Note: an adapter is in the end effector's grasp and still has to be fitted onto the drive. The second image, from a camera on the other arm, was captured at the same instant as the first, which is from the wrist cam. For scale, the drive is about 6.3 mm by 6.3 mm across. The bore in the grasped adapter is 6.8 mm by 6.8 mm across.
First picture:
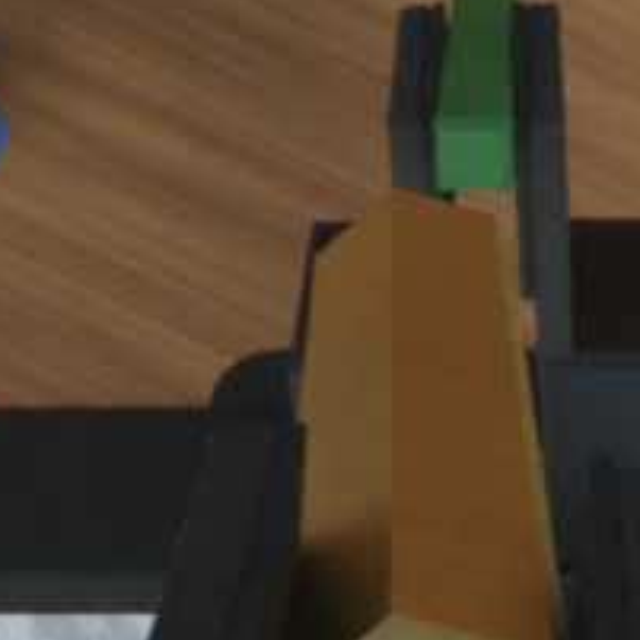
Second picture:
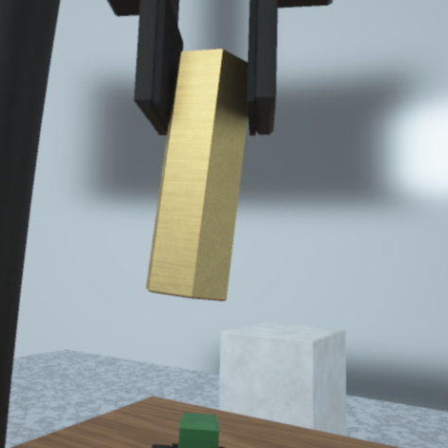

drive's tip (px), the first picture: [474, 157]
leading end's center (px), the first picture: [417, 282]
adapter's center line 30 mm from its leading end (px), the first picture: [425, 584]
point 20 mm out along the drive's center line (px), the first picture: [465, 283]
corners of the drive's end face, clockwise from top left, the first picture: [440, 127], [504, 126], [507, 187], [443, 188]
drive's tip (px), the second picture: [199, 417]
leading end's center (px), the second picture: [184, 295]
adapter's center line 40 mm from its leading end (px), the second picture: [212, 73]
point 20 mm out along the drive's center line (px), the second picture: [204, 294]
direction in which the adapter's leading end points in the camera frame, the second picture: [-0.13, 0.98, -0.13]
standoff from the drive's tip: 20 mm
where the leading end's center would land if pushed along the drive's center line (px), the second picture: [179, 416]
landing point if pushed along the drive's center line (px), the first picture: [433, 159]
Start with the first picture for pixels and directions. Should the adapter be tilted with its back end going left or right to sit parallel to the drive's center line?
left
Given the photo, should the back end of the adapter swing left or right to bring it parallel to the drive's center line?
left
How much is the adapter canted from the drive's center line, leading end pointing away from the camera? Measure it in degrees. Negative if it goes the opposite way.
0.9
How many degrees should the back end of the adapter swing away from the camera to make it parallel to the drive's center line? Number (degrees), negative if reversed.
0.9
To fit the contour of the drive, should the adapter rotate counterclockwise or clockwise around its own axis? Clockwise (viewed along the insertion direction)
counterclockwise
